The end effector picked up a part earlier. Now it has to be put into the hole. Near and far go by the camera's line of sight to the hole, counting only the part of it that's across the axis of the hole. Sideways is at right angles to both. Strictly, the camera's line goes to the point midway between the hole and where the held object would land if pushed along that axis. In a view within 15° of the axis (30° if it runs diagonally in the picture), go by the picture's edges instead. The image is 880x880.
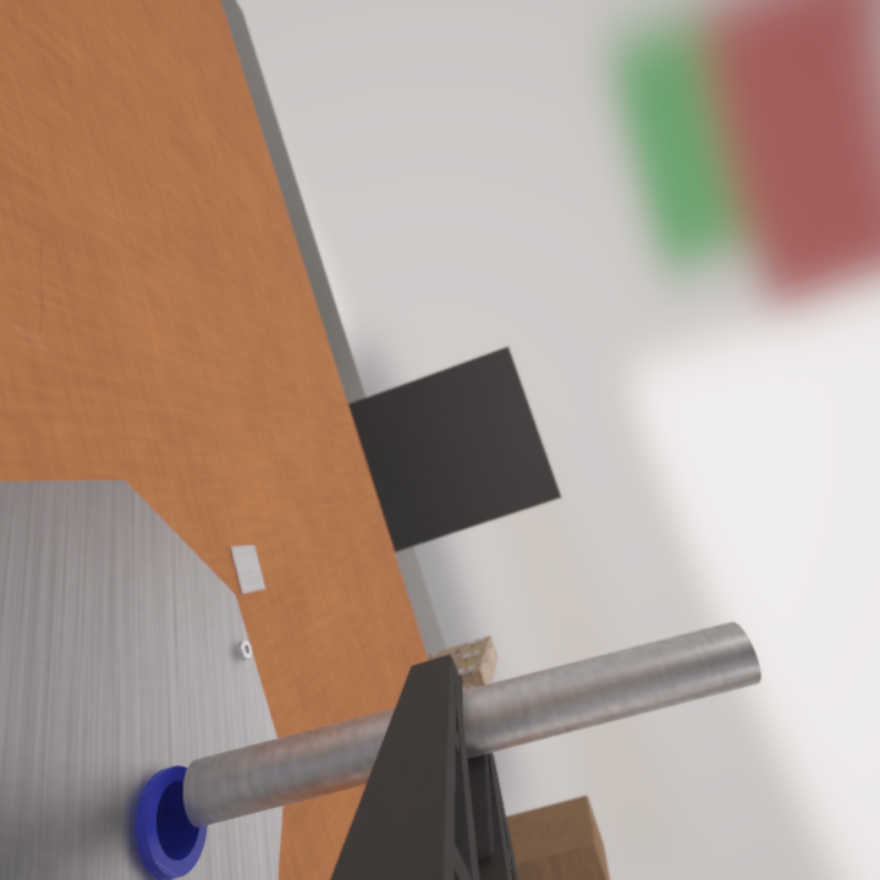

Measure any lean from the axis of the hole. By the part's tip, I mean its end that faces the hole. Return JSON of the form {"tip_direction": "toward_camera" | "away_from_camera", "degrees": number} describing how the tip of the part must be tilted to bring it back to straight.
{"tip_direction": "away_from_camera", "degrees": 8}

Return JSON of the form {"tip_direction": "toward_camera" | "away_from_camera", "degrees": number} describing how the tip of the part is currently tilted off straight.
{"tip_direction": "toward_camera", "degrees": 8}

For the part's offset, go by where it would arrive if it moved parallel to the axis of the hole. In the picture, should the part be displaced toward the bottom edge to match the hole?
Yes

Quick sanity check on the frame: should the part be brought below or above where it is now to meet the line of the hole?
Below

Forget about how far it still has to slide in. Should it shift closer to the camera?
Yes
